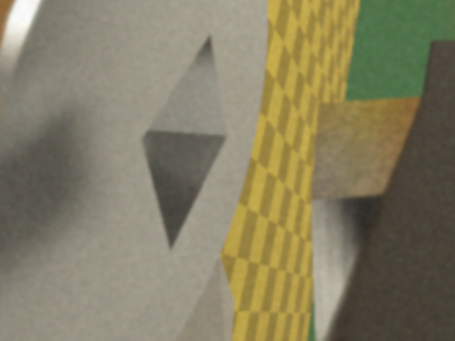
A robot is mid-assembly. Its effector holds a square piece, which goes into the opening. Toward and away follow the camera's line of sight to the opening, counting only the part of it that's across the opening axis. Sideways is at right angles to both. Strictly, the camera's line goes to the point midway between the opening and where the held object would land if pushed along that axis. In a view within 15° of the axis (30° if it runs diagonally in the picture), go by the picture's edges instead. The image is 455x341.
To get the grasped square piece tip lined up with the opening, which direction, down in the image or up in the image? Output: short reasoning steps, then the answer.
Tip at [317, 211], opening at [191, 137]
Gap along the axis ≈ 23.4 mm
Pushed straight in, it lands at [172, 201]
Its miss has a component of 66.0 px down in the image
Scale that way ≈ 6.66 px/mm
Offset = 66.0 / 6.66 = 9.9 mm
So: Up
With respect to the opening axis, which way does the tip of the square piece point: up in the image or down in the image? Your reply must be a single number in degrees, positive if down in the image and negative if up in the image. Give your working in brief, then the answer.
Tip at [317, 211]
10 mm back along its center line: [380, 206]
If it were straight, that would be at [379, 216]
The difference has a component of 9.7 px up in the image
At about 6.91 px/mm, that's 9.7 / 6.91 = 1.4 mm
Its tail end leans asin(1.4 / 10) = 8° that way, so its tip points down in the image
So: 8
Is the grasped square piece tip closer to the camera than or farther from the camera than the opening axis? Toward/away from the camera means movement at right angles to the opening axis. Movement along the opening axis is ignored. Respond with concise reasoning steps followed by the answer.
Tip at [317, 211], opening at [191, 137]
Gap along the axis ≈ 23.4 mm
Pushed straight in, it lands at [172, 201]
Its miss has a component of 4.4 px closer to the camera
Scale that way ≈ 2.45 px/mm
Offset = 4.4 / 2.45 = 1.8 mm
So: Closer
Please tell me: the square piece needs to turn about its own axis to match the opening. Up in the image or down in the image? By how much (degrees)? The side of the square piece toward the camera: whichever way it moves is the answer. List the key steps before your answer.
Across its tip, its midline runs from [314, 145] to [318, 273]
Matched to the opening, that would run from [314, 157] to [319, 260]
So it's rolled about 12° up in the image
So: Down, 12°
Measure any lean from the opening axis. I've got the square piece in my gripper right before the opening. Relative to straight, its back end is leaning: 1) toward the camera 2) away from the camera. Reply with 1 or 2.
2
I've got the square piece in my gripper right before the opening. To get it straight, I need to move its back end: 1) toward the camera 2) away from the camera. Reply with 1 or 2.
1
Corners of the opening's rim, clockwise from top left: [210, 33], [227, 135], [170, 252], [141, 139]
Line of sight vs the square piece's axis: 87°
